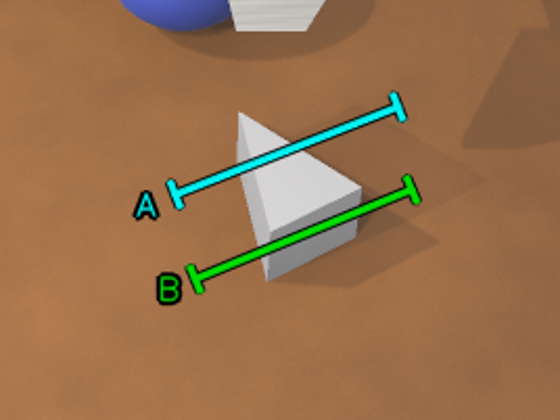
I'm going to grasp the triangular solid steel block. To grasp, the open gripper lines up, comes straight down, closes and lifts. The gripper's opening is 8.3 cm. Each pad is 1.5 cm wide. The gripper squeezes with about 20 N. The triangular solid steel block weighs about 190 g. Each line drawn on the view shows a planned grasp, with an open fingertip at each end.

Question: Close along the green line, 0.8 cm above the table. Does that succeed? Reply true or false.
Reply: true
